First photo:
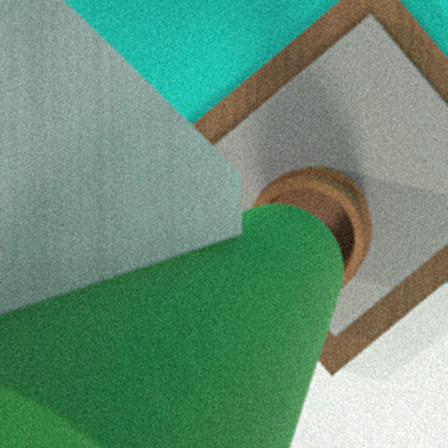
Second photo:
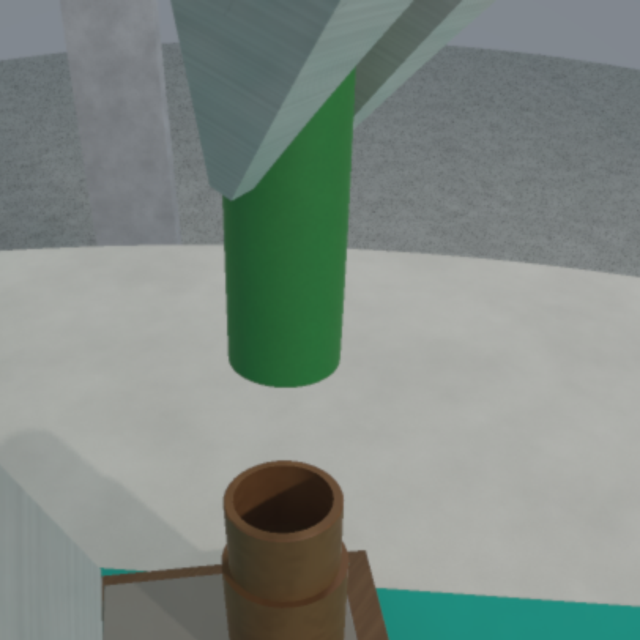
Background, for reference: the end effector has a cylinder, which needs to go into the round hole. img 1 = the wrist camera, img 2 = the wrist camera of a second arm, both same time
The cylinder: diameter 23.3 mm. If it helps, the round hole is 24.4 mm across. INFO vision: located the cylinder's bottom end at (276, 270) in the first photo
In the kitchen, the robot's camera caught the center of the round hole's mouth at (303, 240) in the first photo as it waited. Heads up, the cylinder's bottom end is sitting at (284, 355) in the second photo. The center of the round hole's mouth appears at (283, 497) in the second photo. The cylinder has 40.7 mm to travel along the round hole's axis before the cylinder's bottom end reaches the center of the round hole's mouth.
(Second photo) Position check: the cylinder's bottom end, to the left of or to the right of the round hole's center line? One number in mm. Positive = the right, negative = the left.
1.1

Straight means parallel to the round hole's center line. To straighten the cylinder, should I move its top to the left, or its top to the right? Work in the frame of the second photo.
Top to the left

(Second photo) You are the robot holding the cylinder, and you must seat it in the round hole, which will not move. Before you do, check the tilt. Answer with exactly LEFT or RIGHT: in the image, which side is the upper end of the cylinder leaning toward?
RIGHT

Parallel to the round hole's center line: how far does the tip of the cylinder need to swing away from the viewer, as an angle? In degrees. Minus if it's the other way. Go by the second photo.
-1

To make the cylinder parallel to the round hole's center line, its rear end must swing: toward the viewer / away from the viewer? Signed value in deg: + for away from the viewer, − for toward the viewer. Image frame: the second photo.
1
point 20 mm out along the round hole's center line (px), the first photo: (295, 253)
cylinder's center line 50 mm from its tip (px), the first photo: (189, 363)
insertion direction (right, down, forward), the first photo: [0.00, -0.02, 1.00]
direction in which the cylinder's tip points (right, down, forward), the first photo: [0.04, -0.02, 1.00]
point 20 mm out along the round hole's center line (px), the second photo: (281, 432)
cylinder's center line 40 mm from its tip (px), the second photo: (286, 175)
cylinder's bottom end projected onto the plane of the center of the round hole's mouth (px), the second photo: (287, 499)
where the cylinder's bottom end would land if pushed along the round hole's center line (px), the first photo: (297, 240)
